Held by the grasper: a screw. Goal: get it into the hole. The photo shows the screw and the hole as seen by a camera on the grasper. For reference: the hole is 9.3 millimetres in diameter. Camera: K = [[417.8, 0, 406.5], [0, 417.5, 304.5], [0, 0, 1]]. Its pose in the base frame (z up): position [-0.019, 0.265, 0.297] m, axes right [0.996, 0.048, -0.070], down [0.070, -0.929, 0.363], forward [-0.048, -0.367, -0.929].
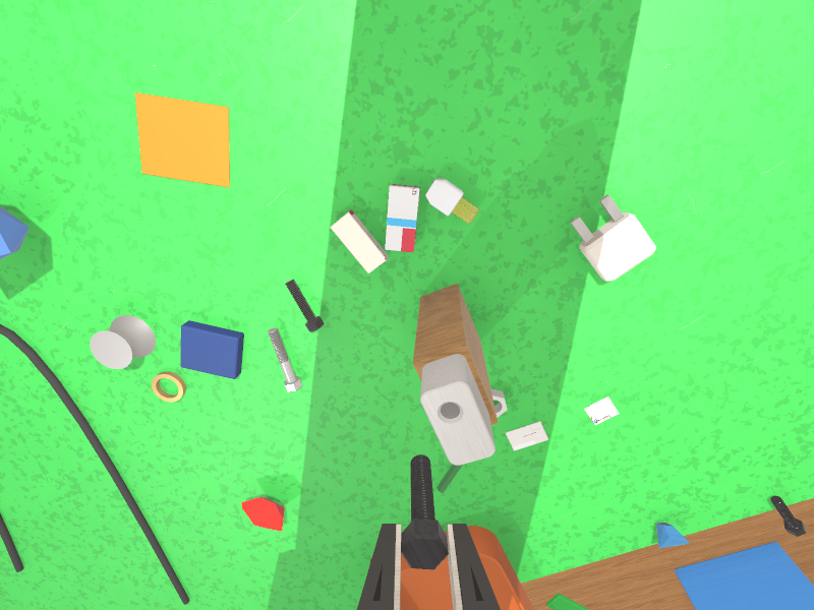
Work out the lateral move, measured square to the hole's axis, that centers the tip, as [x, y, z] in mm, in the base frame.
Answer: [12.8, -4.0, 0.0]
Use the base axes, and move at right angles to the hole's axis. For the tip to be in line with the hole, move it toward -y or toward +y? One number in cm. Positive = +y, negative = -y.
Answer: -0.40
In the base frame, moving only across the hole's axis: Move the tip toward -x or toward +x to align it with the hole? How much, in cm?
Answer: +x, 1.28 cm
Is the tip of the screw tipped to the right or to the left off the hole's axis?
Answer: left
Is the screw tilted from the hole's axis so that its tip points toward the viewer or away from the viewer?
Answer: away
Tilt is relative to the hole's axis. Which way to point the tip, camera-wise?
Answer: Toward the camera.
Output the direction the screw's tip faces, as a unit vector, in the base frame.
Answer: [-0.06, -0.10, -0.99]
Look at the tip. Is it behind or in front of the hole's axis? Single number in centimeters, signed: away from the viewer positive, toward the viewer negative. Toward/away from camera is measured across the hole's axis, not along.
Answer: -0.49
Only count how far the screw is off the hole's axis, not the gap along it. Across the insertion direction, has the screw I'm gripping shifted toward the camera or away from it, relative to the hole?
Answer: It has shifted toward the camera.
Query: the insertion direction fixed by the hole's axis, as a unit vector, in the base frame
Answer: [0.00, 0.00, -1.00]
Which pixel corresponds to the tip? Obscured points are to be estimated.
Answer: [420, 462]
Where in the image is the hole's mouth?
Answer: [450, 412]
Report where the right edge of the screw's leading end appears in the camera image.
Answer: [430, 462]
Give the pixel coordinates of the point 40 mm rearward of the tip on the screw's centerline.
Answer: [424, 549]
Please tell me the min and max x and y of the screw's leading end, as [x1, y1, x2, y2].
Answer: [410, 454, 430, 471]
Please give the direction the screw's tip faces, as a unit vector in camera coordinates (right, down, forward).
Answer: [0.00, -0.27, 0.96]
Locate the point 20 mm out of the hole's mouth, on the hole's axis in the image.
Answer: [451, 440]
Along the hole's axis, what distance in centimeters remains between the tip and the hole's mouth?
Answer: 3.94 cm
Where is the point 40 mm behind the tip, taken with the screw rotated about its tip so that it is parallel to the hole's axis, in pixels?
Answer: [415, 559]
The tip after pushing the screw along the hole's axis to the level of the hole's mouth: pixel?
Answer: [423, 403]
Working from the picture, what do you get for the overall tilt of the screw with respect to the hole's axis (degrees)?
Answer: 7°
